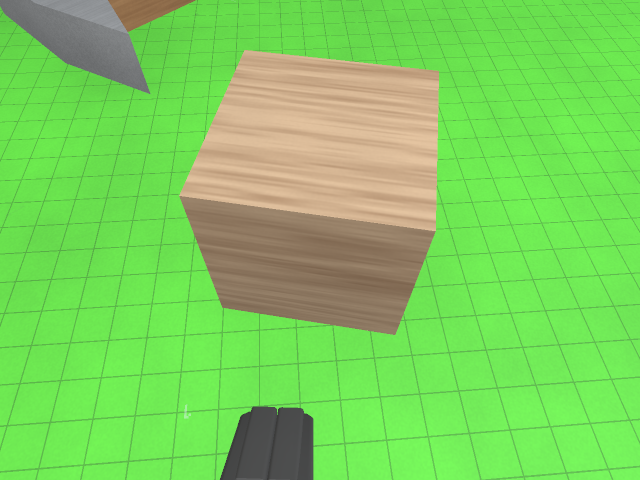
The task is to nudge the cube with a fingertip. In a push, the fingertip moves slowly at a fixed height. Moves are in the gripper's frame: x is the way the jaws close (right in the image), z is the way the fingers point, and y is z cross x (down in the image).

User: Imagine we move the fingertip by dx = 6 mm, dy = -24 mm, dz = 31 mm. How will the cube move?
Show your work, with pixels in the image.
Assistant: The push goes from (277, 418) to (308, 280).
In the image, it goes mostly up.
The center of mass is at (322, 197). Projected to the push's height, it's at (322, 229).
The push's line passes through the center of mass.
Pushing up, through the center of mass, slides it with almost no turn.
Answer: It slides along with almost no turn.

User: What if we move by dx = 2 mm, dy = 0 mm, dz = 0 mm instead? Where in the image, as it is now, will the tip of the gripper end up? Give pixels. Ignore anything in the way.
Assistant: (287, 418)
